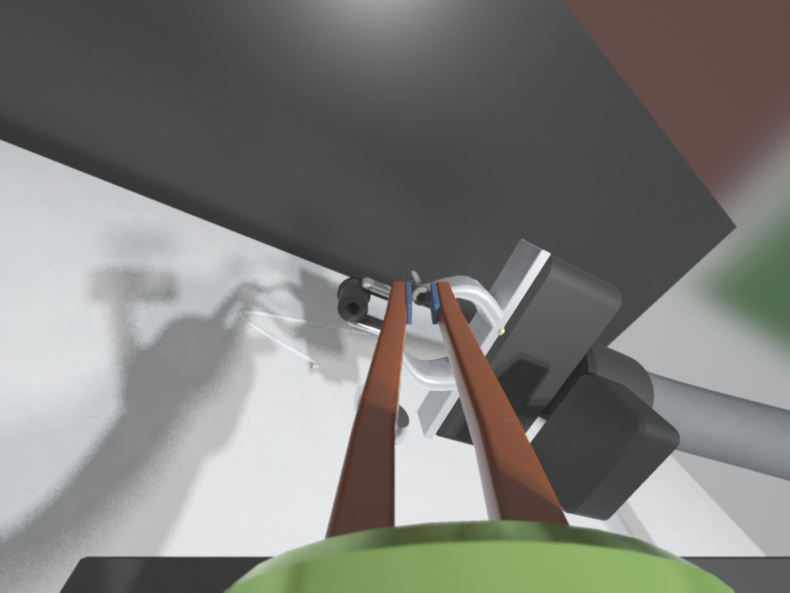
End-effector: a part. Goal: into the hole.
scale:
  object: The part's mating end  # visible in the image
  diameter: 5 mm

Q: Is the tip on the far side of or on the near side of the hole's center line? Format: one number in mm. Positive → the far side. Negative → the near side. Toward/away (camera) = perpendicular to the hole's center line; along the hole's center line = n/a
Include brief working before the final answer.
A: Tip at (412,275), hole at (352,308)
Gap along the axis ≈ 2.7 mm
Pushed straight in, it lands at (411,274)
Its miss has a component of 26.9 px to the near side
Scale that way ≈ 1.96 px/mm
Offset = 26.9 / 1.96 = 13.7 mm
Answer: -13.7
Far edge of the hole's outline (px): (353,314)
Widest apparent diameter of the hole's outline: 13 px
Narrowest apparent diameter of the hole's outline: 12 px
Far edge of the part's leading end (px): (413,280)
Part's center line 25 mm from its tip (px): (420,295)
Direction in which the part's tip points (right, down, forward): [-0.08, -0.36, 0.93]
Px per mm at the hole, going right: 2.1
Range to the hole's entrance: 16.8 cm
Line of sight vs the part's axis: 19°
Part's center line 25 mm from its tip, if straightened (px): (420,295)
